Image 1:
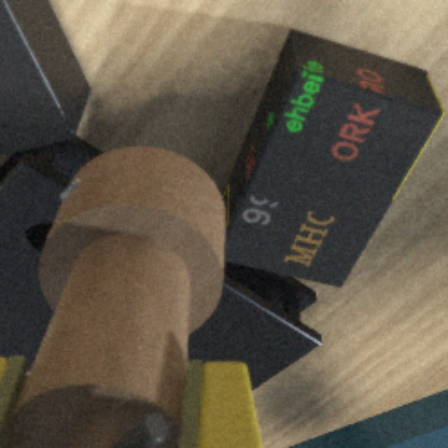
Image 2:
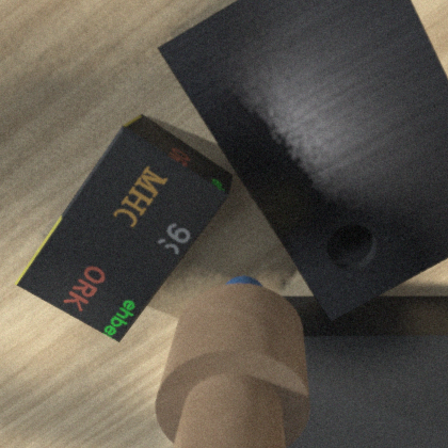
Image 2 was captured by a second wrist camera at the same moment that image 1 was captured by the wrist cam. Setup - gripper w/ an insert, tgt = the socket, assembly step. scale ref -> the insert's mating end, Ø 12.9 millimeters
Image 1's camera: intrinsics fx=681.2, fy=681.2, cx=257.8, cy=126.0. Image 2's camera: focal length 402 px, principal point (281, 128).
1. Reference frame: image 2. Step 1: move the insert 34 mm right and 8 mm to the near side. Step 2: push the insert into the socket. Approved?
No. Swing the insert's tail end 3° right and 6° to the near side, pivoting on its tip. Then make that move, and slide it straight in.
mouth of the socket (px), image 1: (52, 245)
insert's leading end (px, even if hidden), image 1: (154, 174)
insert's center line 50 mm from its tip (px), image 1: (118, 341)
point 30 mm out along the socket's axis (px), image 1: (19, 348)
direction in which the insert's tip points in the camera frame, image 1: [-0.02, -0.47, 0.88]
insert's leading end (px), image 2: (243, 293)
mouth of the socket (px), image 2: (351, 247)
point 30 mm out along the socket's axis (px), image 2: (382, 314)
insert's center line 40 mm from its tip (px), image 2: (231, 432)
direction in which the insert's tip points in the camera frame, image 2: [-0.03, -0.31, 0.95]
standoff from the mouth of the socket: 1 mm
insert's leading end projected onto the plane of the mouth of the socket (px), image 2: (243, 291)
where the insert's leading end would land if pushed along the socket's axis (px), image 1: (154, 172)
